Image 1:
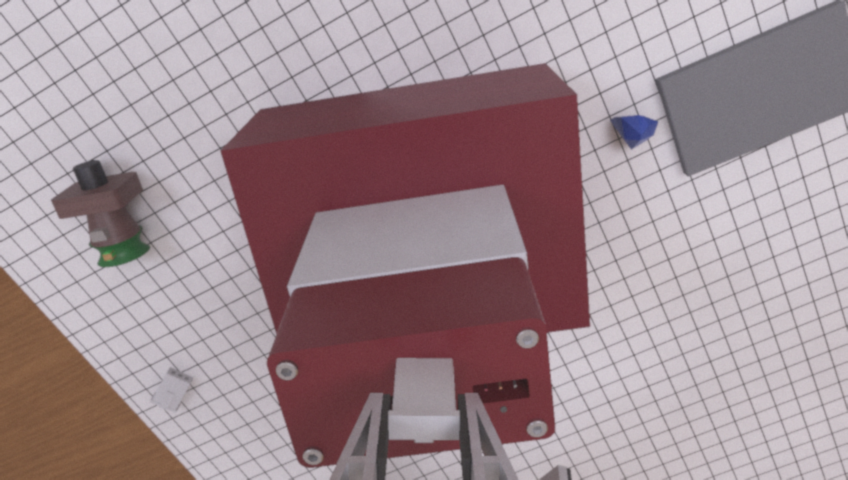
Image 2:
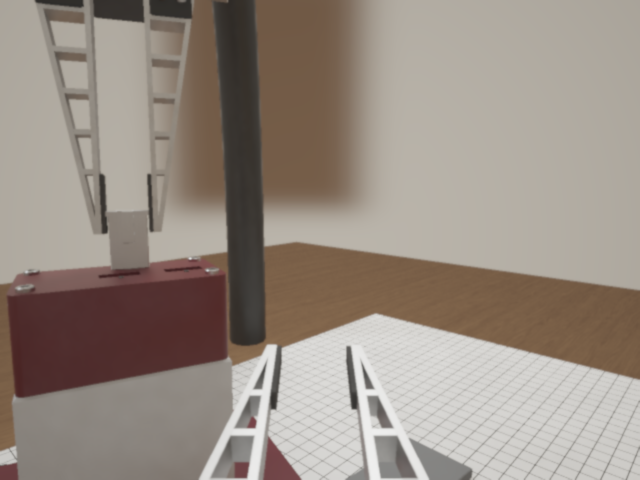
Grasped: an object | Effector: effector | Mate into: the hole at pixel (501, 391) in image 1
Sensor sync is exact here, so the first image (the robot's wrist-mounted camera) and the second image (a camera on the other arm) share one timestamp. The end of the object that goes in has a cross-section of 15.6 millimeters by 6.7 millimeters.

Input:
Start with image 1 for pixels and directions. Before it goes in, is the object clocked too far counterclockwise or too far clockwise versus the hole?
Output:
clockwise
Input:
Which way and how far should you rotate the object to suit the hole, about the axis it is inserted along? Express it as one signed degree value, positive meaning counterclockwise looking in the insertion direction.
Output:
+9°
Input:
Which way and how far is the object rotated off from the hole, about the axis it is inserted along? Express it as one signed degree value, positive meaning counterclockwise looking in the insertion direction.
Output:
-9°
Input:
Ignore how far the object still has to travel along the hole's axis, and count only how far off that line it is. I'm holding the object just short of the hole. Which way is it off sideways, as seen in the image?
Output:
Left.
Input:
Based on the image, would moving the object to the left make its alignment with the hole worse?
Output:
Yes
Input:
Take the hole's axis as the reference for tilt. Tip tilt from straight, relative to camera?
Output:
2° away from the camera.
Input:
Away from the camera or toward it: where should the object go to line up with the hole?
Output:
Away from it
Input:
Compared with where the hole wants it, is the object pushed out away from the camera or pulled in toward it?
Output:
Pulled in
